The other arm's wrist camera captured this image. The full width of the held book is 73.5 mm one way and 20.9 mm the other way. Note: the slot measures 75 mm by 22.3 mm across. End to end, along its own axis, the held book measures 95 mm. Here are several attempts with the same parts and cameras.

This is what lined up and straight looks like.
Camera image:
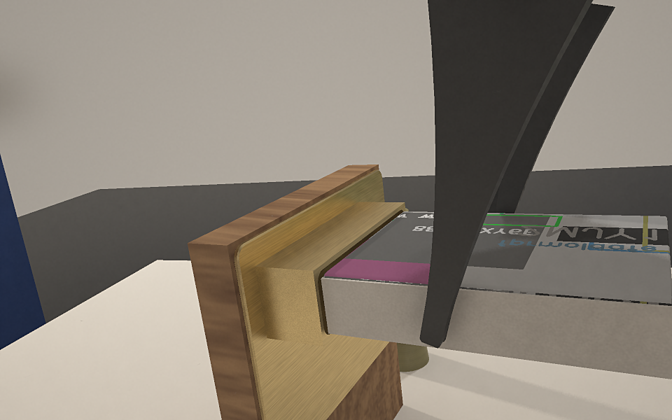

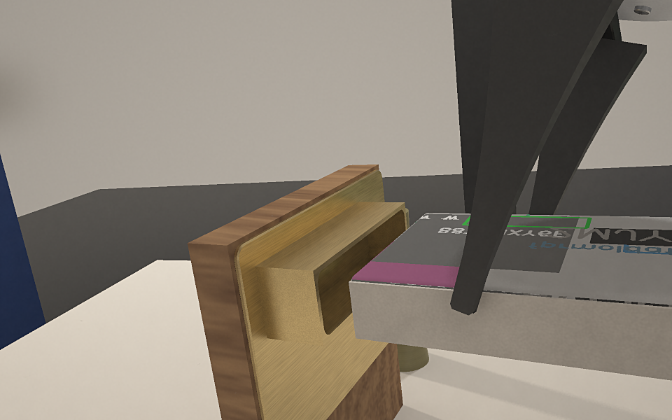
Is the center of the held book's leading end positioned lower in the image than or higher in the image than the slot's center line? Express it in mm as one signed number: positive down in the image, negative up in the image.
0

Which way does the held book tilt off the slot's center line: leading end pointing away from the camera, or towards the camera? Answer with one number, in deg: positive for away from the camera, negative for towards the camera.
0.0
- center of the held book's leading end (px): (396, 267)
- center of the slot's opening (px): (369, 264)
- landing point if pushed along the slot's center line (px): (369, 265)
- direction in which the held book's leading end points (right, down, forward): [-0.88, -0.01, 0.47]
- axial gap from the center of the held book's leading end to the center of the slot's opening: 11 mm

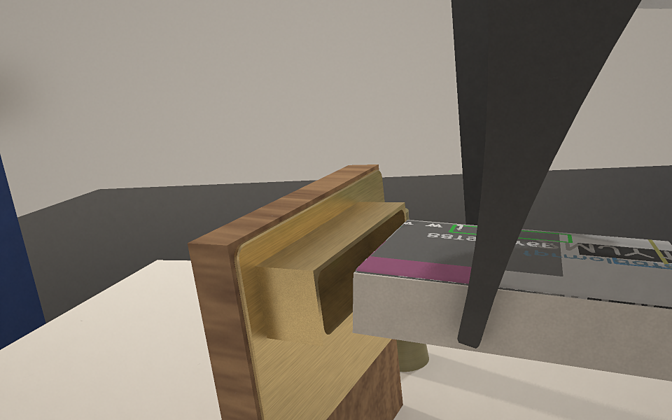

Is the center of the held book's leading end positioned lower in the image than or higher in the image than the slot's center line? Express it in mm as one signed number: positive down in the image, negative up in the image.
+1

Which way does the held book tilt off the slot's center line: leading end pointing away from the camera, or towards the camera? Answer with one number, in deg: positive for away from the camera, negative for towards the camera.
-9.6
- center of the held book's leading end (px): (384, 268)
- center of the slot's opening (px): (369, 264)
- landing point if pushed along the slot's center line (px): (365, 266)
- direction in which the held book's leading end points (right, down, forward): [-0.94, -0.08, 0.33]
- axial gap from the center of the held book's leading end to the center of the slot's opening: 8 mm

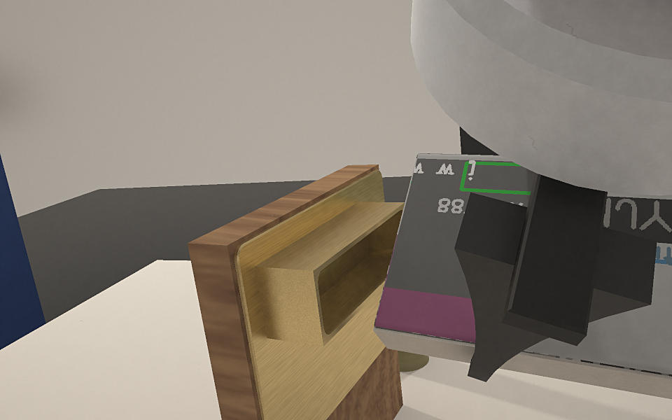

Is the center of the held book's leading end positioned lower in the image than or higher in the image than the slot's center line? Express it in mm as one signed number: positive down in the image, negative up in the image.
-8

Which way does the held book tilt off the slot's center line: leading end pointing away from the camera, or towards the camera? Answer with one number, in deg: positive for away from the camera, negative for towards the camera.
-3.8
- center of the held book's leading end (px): (403, 246)
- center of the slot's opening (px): (369, 264)
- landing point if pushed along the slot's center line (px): (379, 244)
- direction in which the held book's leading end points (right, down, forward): [-0.91, -0.07, 0.42]
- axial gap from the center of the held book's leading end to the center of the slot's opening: 10 mm

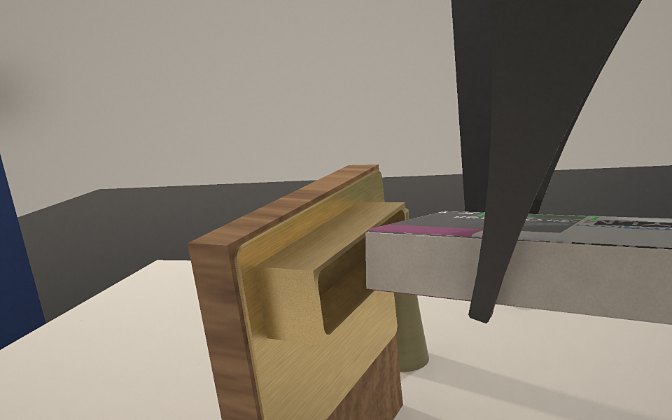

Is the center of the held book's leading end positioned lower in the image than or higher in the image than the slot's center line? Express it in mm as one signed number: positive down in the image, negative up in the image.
-8

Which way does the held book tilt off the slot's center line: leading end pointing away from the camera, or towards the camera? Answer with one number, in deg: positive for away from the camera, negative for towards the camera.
+3.1
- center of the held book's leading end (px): (411, 245)
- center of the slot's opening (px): (369, 264)
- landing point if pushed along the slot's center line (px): (387, 244)
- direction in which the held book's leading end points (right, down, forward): [-0.85, -0.03, 0.52]
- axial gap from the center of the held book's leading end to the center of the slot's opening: 10 mm

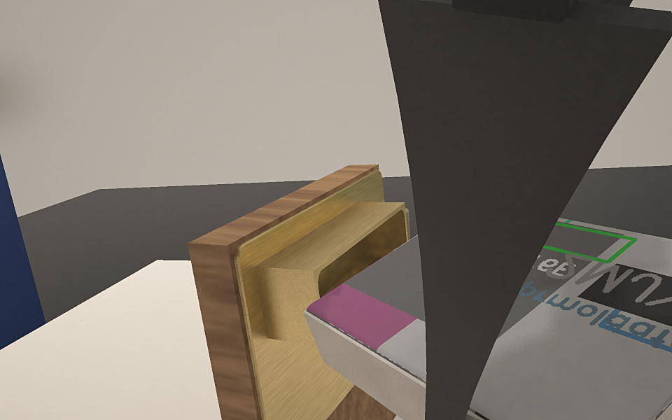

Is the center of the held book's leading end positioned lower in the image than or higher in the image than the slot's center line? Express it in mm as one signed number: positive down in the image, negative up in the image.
+3

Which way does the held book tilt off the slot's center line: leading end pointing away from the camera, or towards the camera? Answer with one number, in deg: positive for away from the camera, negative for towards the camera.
+28.2
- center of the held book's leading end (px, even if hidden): (403, 276)
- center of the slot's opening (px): (369, 264)
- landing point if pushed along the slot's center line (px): (349, 271)
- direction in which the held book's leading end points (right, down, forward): [-0.53, -0.15, 0.83]
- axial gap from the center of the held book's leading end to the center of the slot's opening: 20 mm

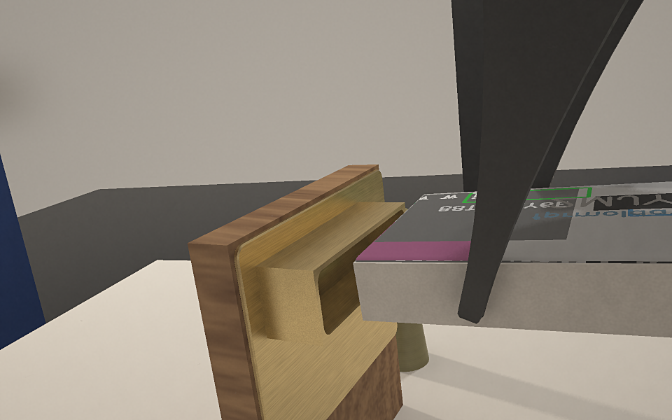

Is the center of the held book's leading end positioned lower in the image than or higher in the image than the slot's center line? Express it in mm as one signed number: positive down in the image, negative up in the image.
-6

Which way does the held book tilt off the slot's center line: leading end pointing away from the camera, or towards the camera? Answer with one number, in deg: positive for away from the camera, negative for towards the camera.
-0.8
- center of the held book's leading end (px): (398, 248)
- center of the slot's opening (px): (369, 264)
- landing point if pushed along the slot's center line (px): (367, 247)
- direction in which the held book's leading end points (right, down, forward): [-0.89, 0.04, 0.46]
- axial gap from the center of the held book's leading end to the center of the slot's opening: 12 mm

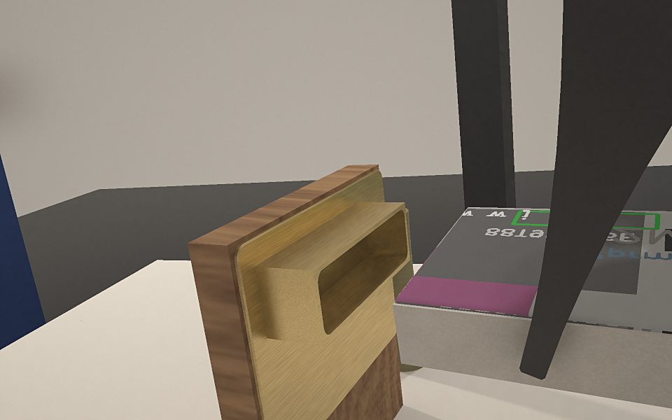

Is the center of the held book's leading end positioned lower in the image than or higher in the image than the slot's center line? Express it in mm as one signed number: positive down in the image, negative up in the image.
+2

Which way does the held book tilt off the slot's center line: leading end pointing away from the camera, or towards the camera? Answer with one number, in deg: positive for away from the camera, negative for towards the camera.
+1.3
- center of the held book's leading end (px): (440, 274)
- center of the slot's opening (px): (369, 264)
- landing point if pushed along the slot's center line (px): (356, 268)
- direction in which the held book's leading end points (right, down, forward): [-0.87, -0.02, 0.50]
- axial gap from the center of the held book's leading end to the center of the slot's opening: 31 mm
